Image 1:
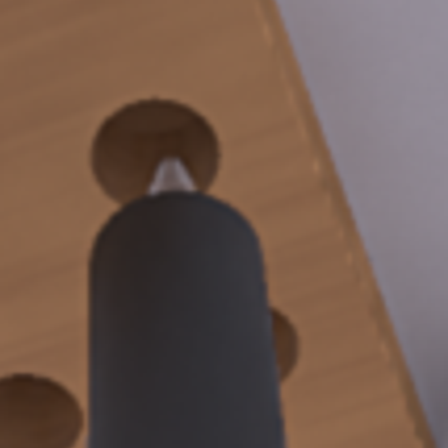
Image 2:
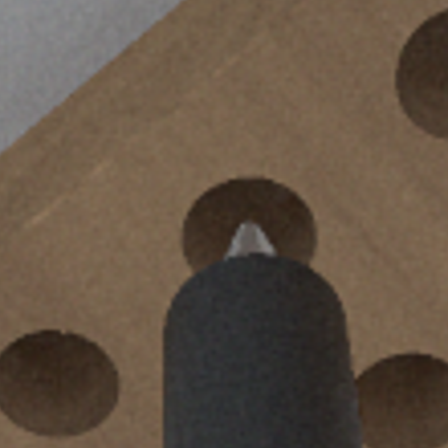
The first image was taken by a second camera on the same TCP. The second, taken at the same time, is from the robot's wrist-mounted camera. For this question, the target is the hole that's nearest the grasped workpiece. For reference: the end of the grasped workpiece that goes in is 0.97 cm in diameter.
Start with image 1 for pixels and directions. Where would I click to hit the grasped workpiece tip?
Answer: x=171, y=168

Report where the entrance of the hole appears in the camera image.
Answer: x=155, y=157

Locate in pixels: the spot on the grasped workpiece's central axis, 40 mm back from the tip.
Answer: x=185, y=424

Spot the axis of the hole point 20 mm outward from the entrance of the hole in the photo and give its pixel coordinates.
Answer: x=161, y=271

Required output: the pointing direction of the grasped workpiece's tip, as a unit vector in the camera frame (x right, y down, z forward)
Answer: [-0.03, -0.68, 0.73]

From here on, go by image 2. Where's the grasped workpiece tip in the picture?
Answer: x=249, y=231

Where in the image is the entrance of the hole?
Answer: x=249, y=239

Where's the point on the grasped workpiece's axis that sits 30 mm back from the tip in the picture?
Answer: x=261, y=424

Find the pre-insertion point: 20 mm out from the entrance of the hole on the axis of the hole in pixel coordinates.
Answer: x=256, y=360

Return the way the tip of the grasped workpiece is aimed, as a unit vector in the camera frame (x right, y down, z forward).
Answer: [-0.04, -0.68, 0.73]

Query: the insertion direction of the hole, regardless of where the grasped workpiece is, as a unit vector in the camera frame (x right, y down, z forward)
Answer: [-0.04, -0.68, 0.73]

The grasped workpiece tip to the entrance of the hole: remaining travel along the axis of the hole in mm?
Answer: 1 mm

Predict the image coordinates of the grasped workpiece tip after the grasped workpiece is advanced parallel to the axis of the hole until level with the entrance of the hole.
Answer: x=248, y=224

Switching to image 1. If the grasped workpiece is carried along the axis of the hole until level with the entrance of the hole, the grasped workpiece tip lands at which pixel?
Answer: x=170, y=161

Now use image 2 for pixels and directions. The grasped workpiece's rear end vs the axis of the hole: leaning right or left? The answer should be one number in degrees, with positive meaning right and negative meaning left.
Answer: 0.2

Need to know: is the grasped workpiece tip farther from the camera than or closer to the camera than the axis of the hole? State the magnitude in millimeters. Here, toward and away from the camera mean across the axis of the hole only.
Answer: closer, 2 mm

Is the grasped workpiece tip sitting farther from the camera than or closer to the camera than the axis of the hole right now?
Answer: closer

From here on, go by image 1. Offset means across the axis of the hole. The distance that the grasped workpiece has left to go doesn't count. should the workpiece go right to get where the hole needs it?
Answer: no

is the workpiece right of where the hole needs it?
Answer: yes
